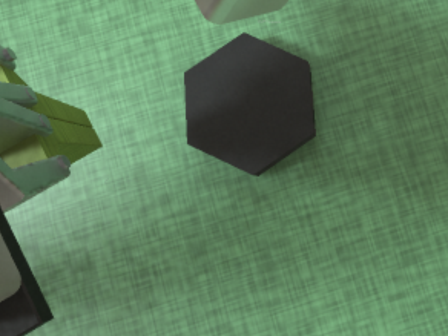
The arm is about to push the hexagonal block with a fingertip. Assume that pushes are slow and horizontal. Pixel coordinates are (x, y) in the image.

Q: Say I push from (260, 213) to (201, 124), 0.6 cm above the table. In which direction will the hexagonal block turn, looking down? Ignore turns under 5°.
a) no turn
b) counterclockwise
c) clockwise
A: c
